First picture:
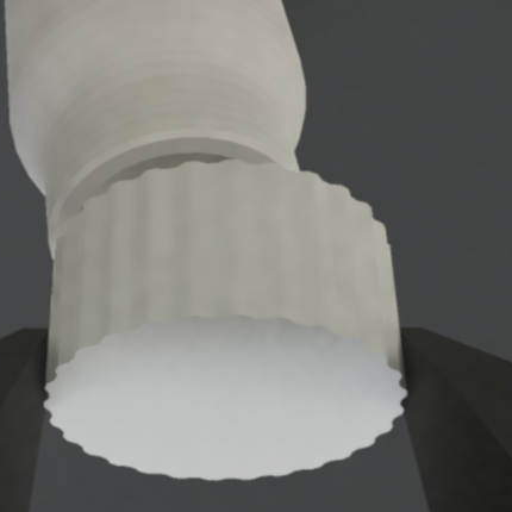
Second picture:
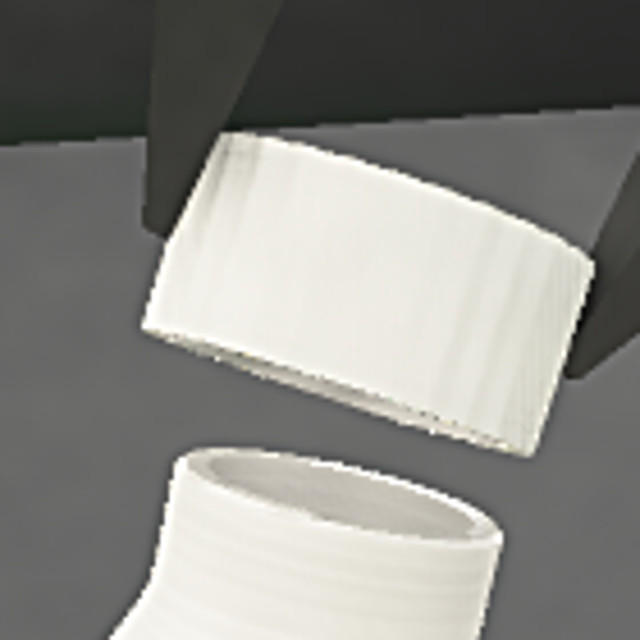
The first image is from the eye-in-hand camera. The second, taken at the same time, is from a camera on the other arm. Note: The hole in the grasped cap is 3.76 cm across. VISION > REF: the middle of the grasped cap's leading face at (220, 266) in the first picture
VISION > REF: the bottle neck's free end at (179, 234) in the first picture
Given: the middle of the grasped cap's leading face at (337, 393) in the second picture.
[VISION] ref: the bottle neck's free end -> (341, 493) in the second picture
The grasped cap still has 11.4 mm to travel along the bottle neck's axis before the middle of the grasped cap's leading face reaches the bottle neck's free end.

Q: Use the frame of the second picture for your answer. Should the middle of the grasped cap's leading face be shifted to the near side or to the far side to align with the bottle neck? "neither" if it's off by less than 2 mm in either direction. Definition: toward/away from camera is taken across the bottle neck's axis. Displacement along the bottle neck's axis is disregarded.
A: Far side

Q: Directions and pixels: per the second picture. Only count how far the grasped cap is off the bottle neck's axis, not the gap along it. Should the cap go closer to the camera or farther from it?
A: Farther

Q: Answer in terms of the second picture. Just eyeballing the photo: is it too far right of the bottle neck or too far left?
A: It's too far left.

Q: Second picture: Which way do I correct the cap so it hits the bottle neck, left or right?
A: right

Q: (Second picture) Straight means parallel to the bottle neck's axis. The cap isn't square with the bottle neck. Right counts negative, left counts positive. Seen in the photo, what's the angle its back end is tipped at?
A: -5°

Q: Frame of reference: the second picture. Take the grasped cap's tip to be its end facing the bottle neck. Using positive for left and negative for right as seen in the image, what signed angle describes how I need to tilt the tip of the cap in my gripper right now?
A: -5°

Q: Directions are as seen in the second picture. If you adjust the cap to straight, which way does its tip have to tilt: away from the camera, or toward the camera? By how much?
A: Away from the camera, 11 degrees

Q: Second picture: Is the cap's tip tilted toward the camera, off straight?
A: Yes.
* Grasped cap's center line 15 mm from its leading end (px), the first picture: (222, 366)
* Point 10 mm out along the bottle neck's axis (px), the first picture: (189, 287)
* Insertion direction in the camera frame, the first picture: [-0.11, -0.75, 0.65]
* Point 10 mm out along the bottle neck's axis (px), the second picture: (361, 404)
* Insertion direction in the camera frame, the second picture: [-0.22, 0.93, 0.28]
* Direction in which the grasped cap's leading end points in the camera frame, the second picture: [-0.31, 0.95, 0.09]
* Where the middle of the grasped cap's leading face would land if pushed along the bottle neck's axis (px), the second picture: (314, 496)
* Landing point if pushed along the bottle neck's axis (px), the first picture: (208, 206)

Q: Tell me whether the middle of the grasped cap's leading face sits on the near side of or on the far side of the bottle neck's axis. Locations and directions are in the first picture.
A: Near side

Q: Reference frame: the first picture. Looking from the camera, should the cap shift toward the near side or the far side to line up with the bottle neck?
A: Far side
